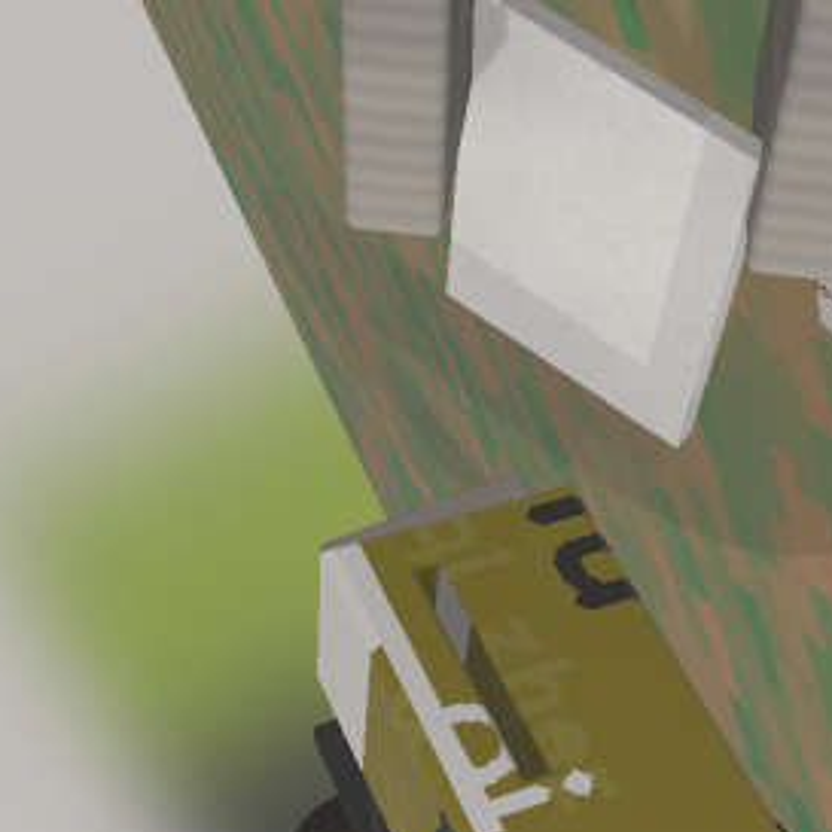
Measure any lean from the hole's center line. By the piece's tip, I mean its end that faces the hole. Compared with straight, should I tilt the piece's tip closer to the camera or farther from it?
Closer to the camera.
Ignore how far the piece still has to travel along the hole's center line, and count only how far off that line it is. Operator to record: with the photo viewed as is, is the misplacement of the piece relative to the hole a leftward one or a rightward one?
Rightward
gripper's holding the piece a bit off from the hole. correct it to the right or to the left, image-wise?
to the left
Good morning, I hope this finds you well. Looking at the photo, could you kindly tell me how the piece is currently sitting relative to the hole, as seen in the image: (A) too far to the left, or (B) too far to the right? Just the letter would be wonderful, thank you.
B
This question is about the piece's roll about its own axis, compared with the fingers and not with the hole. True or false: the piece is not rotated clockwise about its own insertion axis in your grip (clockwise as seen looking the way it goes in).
False
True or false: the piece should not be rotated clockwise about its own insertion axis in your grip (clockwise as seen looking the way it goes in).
True
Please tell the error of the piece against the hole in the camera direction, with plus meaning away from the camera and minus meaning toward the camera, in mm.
+15 mm
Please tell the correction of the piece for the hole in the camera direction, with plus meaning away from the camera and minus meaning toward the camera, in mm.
-15 mm
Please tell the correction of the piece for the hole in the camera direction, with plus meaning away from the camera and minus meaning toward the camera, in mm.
-15 mm
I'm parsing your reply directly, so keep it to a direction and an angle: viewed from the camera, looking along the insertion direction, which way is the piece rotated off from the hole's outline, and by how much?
counterclockwise 29°
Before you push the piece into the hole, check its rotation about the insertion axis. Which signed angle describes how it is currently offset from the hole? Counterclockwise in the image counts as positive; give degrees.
+29°
